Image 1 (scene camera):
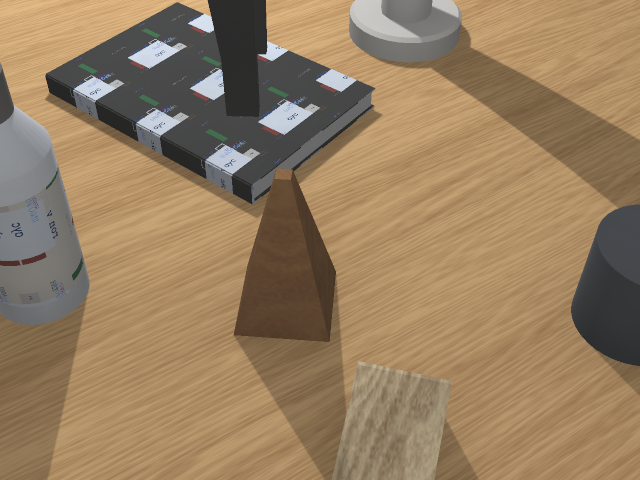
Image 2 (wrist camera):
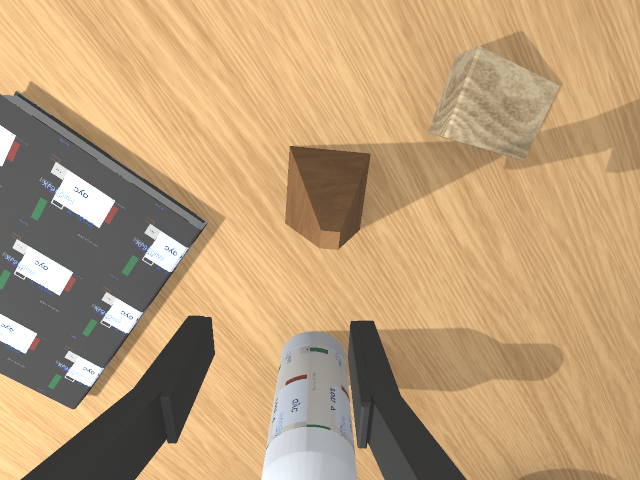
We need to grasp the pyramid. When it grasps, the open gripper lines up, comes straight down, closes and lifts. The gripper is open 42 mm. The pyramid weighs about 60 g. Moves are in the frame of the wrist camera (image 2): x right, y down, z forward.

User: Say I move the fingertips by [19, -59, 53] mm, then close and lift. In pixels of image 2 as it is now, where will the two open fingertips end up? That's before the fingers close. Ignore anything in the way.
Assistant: [288, 176] and [379, 179]

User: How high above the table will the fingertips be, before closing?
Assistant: 66 mm

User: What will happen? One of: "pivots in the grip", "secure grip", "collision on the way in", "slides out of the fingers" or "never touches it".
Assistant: never touches it

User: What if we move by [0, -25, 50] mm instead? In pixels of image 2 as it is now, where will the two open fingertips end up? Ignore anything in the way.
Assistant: [247, 249] and [339, 251]

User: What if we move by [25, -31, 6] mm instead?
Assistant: [295, 234] and [423, 238]

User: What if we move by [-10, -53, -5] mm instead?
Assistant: [174, 159] and [316, 164]

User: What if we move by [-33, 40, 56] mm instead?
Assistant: [181, 387] and [270, 389]
